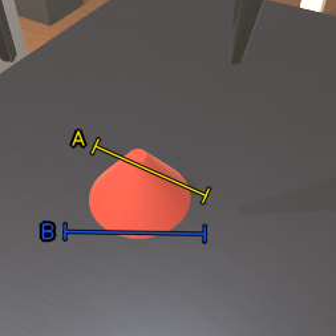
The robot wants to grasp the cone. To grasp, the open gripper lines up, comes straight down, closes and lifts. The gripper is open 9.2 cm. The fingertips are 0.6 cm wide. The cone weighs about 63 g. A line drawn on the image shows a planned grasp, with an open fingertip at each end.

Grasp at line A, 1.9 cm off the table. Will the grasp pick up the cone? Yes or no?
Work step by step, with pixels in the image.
Open fingertips: [95, 146] and [205, 195]
Way in: clear.
The fingers overlap it by 2.1 cm from their tips.
They meet a corner or a slope.
That's too steep for friction to hold.
Answer: No
